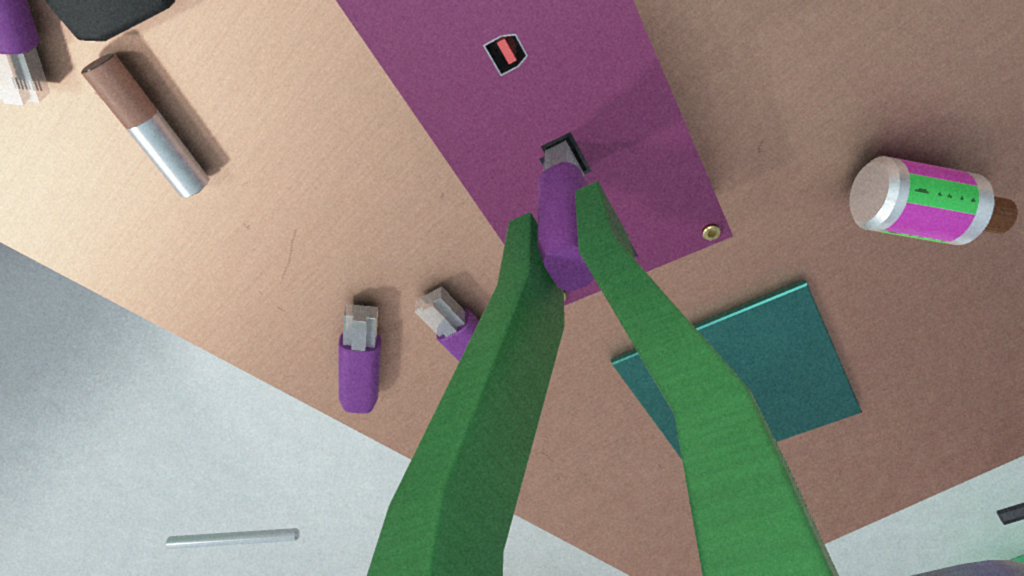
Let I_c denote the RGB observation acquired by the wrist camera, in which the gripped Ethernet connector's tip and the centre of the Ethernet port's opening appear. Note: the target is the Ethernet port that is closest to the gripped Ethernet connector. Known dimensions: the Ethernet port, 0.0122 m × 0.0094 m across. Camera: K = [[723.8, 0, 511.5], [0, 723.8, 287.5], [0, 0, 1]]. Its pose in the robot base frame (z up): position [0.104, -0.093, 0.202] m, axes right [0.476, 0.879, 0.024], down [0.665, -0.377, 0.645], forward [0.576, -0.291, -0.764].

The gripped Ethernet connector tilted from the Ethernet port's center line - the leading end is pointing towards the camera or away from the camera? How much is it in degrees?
3° away
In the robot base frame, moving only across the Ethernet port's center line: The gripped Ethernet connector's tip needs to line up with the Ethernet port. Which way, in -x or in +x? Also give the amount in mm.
0.2 mm -x
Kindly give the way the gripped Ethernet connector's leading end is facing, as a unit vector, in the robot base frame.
[0.07, 0.03, -1.00]
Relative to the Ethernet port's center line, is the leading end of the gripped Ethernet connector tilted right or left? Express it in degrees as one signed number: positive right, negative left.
3
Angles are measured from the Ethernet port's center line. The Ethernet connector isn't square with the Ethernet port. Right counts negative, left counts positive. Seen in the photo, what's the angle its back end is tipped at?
3°
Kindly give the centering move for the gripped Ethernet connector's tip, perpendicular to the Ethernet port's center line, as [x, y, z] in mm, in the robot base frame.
[-0.2, 0.8, 0.0]
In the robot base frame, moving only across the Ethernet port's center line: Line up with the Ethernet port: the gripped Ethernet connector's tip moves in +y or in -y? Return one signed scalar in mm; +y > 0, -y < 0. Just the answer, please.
0.8
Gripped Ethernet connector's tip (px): (564, 161)
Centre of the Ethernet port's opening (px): (566, 158)
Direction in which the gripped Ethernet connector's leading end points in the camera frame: [0.04, -0.61, 0.79]
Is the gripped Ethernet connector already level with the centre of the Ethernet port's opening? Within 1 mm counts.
Yes
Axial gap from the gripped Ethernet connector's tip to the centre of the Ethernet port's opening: 0.6 mm
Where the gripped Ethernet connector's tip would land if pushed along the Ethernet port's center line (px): (564, 160)
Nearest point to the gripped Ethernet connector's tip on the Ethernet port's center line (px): (566, 160)
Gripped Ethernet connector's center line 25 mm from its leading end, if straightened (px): (572, 211)
